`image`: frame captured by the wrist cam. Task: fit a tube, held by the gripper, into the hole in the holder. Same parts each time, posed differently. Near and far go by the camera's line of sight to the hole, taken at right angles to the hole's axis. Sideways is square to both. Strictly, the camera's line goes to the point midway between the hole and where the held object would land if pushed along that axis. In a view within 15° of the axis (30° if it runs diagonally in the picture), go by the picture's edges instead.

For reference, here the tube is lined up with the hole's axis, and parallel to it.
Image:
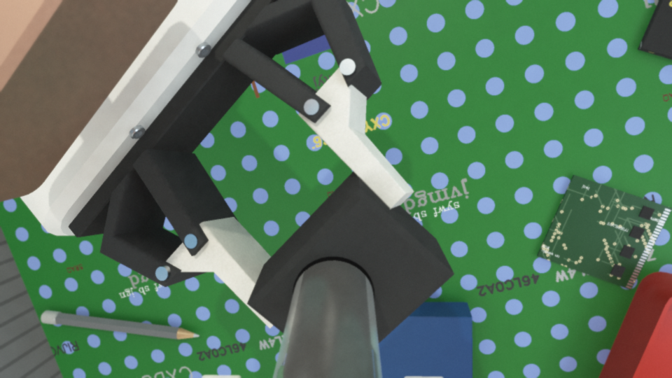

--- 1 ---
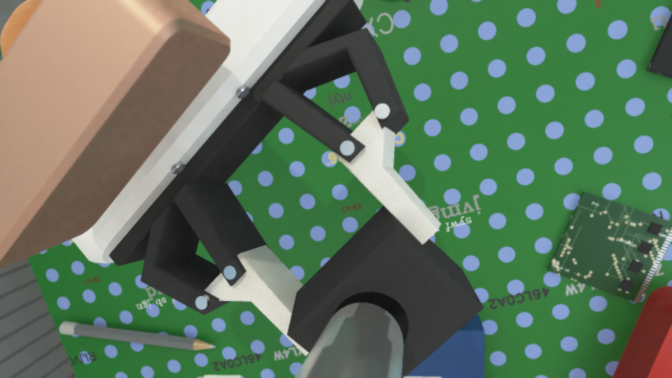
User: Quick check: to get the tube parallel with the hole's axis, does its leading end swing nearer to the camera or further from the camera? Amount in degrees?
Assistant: 14.5 deg nearer
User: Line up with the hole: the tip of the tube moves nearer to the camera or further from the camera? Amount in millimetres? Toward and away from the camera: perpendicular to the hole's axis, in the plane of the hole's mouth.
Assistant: 0.5 mm further
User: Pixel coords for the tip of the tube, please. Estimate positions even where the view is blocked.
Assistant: (363, 340)

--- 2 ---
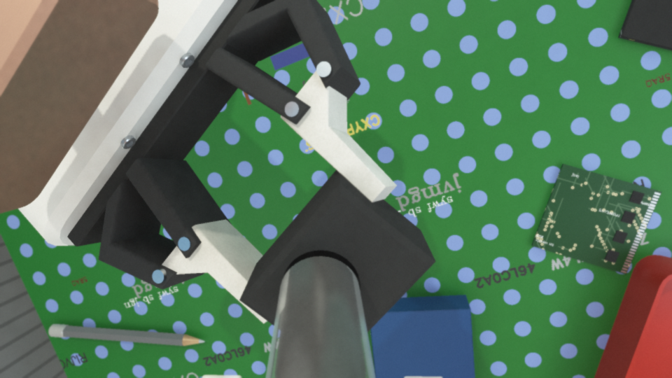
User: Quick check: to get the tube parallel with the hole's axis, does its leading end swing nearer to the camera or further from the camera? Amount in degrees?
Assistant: 1.5 deg further
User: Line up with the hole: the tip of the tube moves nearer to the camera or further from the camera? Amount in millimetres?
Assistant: 1.9 mm further
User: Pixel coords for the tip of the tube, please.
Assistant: (319, 291)

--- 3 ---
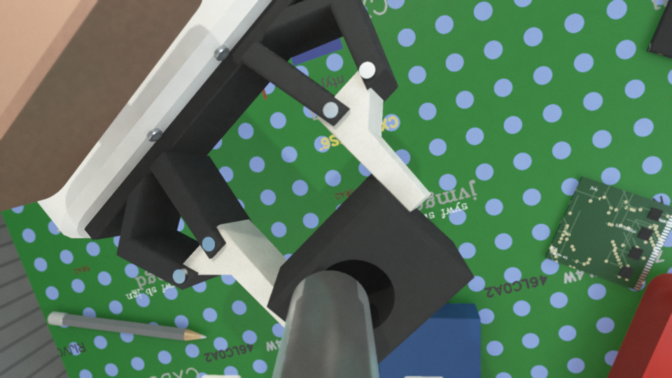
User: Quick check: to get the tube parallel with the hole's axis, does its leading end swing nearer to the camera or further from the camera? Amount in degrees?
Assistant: 3.4 deg nearer
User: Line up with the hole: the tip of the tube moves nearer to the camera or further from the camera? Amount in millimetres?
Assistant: 2.4 mm nearer
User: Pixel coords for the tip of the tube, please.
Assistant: (329, 306)

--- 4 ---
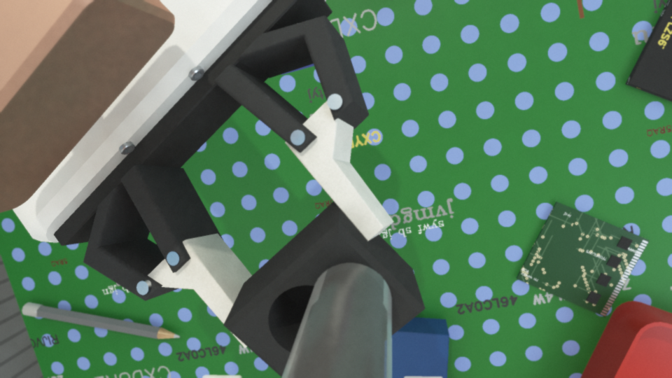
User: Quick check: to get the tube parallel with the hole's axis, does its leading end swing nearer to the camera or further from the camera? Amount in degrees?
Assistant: 0.3 deg nearer
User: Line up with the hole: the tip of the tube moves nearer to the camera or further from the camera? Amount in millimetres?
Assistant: 9.6 mm further
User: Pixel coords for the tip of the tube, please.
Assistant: (351, 298)

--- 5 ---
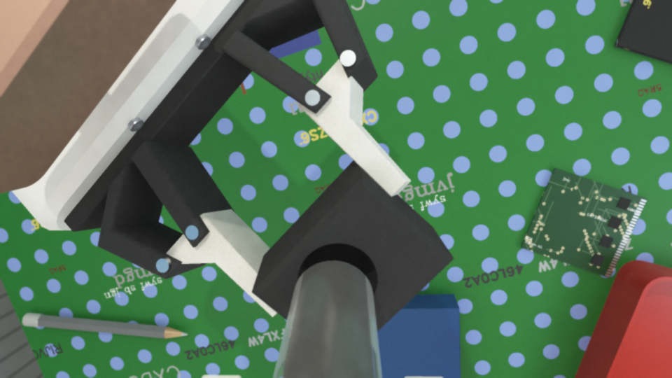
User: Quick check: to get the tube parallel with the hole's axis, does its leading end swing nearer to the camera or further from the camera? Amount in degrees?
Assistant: 0.1 deg nearer
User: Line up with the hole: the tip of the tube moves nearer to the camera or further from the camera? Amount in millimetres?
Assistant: 2.3 mm nearer
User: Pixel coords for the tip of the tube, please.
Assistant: (333, 295)

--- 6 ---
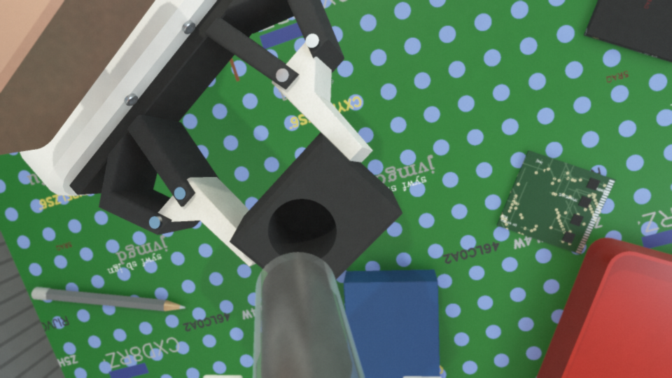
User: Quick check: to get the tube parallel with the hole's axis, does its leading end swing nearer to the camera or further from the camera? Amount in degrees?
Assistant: 1.2 deg further
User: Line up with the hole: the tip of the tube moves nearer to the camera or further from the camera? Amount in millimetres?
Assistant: 5.0 mm nearer
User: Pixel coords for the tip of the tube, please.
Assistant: (296, 286)

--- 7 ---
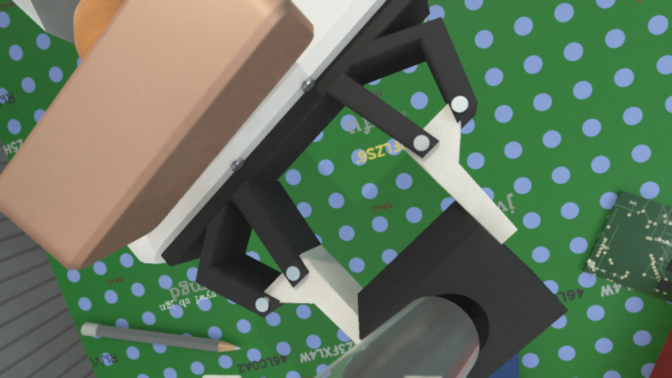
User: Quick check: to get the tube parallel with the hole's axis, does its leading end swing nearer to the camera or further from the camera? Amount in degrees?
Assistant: 19.6 deg nearer
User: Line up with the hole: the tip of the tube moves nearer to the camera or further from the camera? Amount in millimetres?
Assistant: 4.3 mm further
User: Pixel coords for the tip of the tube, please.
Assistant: (438, 336)
